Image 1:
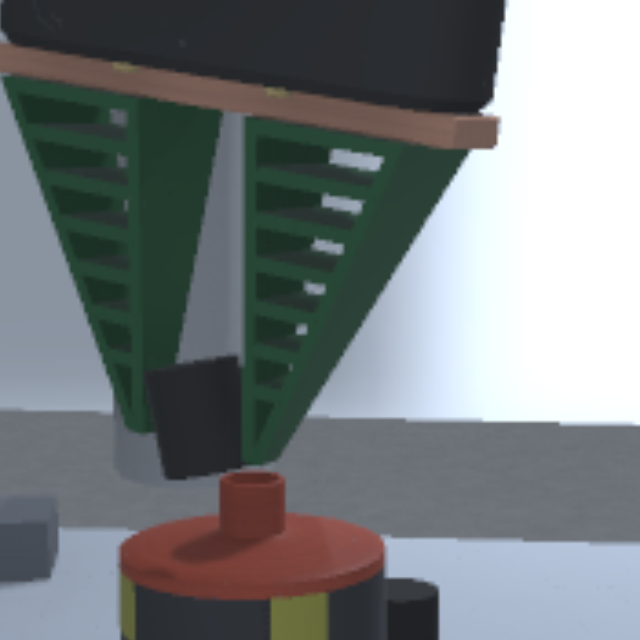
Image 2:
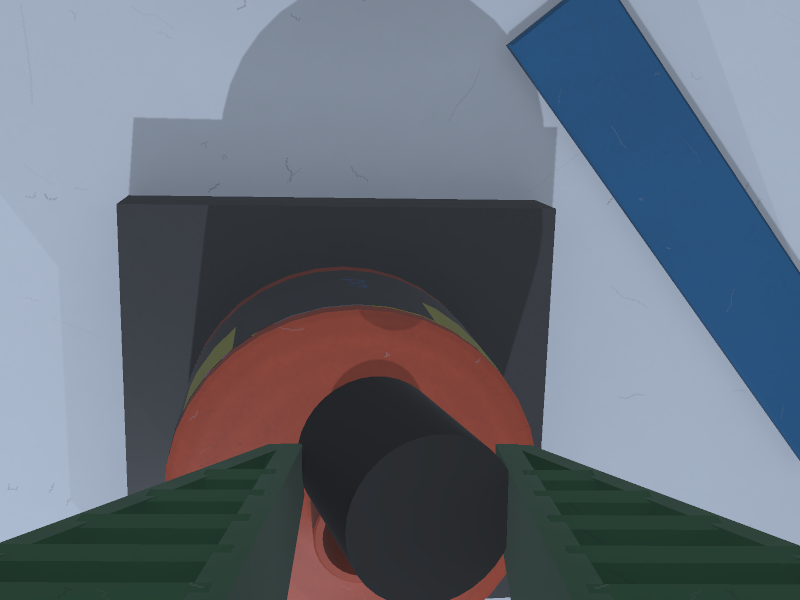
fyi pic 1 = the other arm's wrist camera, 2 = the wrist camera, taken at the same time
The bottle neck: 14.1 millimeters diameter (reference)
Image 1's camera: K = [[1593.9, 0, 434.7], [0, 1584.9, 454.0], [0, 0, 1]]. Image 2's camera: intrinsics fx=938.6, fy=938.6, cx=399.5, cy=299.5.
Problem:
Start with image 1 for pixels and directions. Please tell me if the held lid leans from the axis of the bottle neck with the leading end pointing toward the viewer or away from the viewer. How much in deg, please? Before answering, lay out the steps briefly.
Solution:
If it were straight, the held lid would be seen about 77° from end-on
It's seen about 84° from end-on
Its back end leans 84 - 77 = 7° away from the viewer, so its leading end points toward the viewer
Answer: 7° toward

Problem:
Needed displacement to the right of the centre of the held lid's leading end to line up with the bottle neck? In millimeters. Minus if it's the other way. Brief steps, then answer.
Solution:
Leading end at [211, 469], bottle neck at [252, 478]
Gap along the axis ≈ 4.8 mm
Pushed straight on, it lands at [212, 492]
Its miss has a component of 40.1 px to the left
Scale that way ≈ 4.81 px/mm
Offset = 40.1 / 4.81 = 8.3 mm
Answer: 8.3

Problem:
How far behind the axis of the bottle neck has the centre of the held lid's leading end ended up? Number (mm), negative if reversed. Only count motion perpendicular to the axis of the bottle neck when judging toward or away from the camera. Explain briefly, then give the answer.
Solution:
Image 1: leading end at [211, 469], bottle neck at [252, 478]
Image 2: leading end at [370, 449], bottle neck at [364, 537]
Let g be the gap along the axis, d the offset away from image 1's camera, and s the offset to the right in image 1
s ≈ -8.3 mm
In image 1 it looks 1.8 mm out along the axis: 0.97 g + 0.23 d = 1.8
In image 2 it looks -10.6 mm out along the axis: 0.46 g + 0.82 d + 0.34 s = -10.6
Solving: g = 4.7 mm, d = -12.1 mm
Answer: -12.1
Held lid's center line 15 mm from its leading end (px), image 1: [197, 398]
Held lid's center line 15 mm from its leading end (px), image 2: [410, 494]
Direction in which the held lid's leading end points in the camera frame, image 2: [-0.33, -0.20, 0.92]
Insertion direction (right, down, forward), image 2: [-0.13, -0.21, 0.97]
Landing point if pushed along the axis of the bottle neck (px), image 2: [367, 436]
